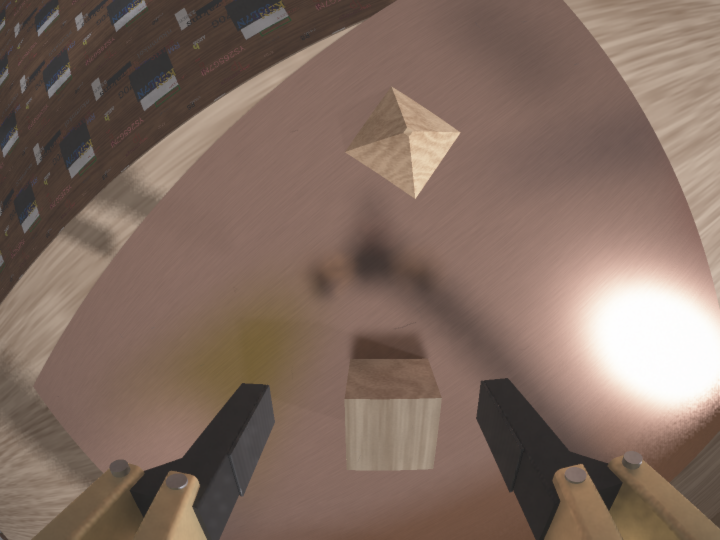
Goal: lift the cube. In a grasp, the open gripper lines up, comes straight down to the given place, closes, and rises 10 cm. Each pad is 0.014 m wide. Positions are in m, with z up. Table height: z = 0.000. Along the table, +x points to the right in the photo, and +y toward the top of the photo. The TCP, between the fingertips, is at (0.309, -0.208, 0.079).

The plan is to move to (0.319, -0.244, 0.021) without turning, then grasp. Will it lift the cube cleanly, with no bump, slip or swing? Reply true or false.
true

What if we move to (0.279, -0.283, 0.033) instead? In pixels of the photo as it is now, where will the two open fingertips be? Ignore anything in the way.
(255, 472) and (375, 478)

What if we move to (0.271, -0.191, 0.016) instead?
(227, 299) and (360, 298)

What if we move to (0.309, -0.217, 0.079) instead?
(275, 426) and (474, 423)

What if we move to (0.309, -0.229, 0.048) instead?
(294, 407) and (450, 405)

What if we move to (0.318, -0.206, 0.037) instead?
(317, 347) and (470, 343)

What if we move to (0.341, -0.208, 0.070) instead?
(373, 393) and (553, 379)

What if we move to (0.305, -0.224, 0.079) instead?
(266, 442) and (459, 441)

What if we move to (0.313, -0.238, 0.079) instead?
(292, 473) and (475, 469)
